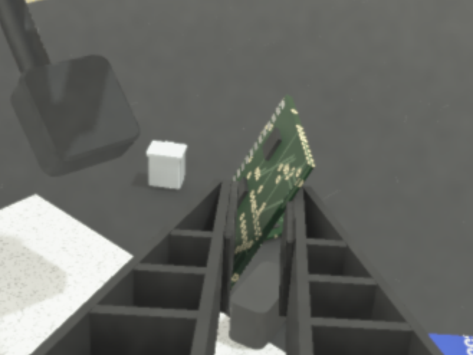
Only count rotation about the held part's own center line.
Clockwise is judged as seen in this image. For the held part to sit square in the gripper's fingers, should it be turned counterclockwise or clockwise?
counterclockwise
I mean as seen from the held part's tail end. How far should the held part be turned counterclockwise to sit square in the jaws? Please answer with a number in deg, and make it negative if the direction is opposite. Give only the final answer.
27
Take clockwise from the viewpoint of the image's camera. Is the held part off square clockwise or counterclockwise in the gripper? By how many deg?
clockwise, 27°
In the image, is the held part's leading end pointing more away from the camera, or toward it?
away
